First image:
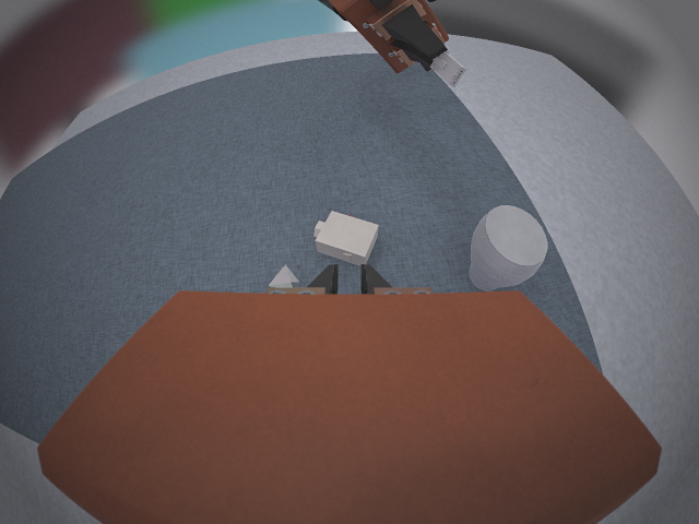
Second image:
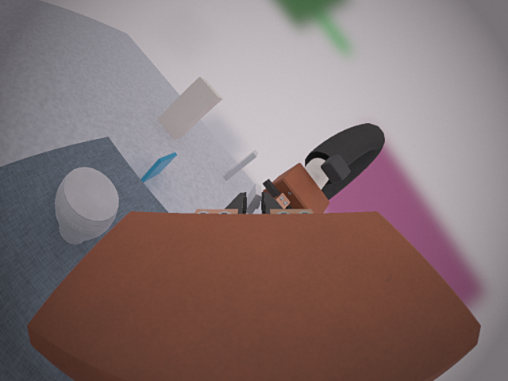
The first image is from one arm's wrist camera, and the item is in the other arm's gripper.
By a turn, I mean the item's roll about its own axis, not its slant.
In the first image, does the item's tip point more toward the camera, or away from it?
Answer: Toward
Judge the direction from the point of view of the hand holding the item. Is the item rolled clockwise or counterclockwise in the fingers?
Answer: Clockwise
